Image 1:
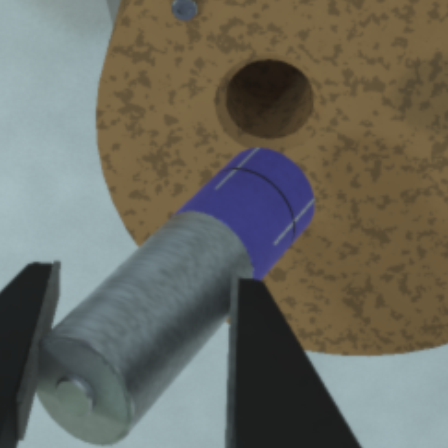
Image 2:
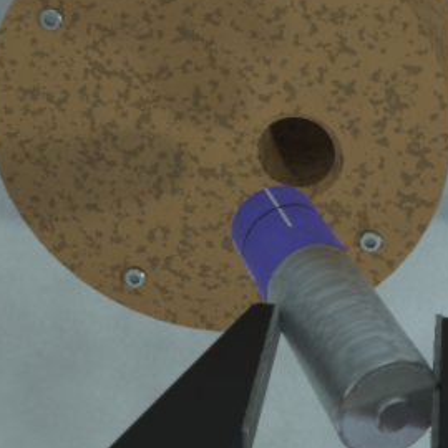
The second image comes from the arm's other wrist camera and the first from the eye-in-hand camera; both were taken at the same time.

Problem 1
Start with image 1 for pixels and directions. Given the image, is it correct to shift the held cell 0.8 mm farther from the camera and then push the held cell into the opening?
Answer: No. That move goes the wrong way. Tilt the held cell's tail end 26.2 degrees right, pivoting on its tip. Shift the held cell 0.8 mm closer to the camera. Then push it straight in.

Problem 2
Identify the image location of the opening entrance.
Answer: (269, 104)

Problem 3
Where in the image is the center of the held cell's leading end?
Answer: (270, 191)

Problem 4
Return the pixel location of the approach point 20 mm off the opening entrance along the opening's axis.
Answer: (270, 164)

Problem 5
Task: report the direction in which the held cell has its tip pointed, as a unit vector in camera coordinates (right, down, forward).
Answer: [0.52, -0.28, 0.81]

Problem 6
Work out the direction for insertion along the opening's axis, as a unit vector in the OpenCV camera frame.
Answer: [0.09, -0.32, 0.94]

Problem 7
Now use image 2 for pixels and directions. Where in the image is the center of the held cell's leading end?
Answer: (272, 224)

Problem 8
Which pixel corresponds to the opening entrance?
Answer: (294, 156)

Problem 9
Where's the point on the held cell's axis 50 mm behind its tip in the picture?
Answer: (391, 410)

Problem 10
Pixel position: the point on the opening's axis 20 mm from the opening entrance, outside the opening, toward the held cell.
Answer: (278, 209)

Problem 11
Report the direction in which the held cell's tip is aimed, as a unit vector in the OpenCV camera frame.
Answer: [-0.36, -0.29, 0.89]

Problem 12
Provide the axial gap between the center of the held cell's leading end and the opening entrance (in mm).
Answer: 26.4 mm

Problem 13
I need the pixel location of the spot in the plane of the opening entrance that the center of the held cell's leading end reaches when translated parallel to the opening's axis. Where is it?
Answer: (295, 152)

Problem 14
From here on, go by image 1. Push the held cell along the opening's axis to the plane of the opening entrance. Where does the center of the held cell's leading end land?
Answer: (269, 108)

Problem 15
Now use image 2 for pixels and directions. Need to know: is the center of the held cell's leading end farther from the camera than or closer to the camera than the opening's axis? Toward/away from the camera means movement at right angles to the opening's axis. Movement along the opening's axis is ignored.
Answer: closer

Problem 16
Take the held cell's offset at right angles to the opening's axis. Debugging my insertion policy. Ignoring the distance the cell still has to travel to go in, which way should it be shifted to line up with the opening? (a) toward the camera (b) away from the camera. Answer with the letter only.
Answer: b
